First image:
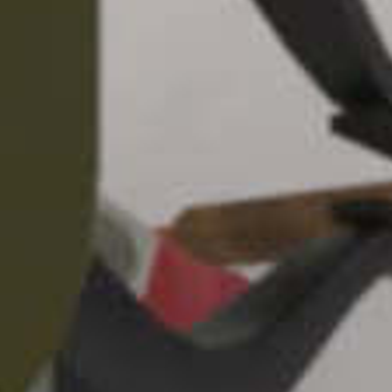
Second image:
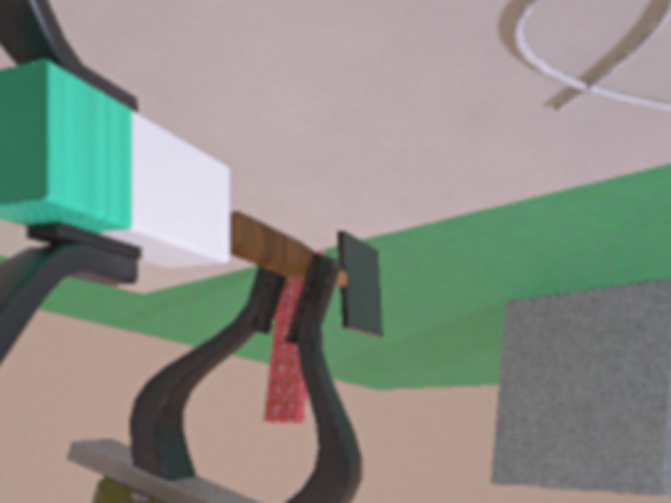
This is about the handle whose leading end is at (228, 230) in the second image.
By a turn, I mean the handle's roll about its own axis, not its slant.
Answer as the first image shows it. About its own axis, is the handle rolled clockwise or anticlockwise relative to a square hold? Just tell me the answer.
clockwise

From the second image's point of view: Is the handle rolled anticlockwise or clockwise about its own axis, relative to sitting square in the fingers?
anticlockwise

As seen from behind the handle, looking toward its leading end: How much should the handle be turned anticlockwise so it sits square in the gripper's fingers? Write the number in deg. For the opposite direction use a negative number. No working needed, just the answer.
22.5

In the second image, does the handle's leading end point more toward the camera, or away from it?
toward
